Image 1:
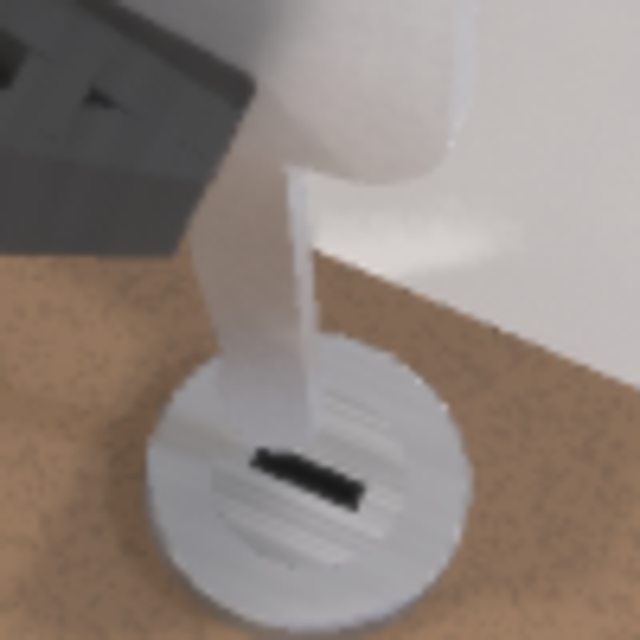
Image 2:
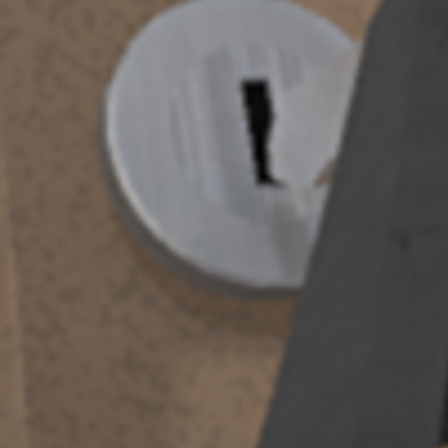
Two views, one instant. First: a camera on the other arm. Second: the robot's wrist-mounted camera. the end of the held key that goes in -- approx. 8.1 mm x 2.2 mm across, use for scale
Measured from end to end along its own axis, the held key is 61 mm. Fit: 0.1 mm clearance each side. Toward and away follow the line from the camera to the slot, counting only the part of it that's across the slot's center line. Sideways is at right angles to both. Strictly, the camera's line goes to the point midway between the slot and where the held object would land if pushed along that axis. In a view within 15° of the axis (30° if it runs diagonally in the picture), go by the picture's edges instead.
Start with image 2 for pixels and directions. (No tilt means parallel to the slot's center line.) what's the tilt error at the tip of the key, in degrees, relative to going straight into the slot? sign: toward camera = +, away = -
-7°
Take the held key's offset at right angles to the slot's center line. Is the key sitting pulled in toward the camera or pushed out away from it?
Pulled in toward the camera, 2.5 mm.
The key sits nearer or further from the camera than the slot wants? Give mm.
Nearer, 2.5 mm.
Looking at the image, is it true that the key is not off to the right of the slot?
No
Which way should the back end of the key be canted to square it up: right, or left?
It should be canted left.
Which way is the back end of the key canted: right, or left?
It's canted right.
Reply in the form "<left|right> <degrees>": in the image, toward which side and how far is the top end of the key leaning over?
right 8
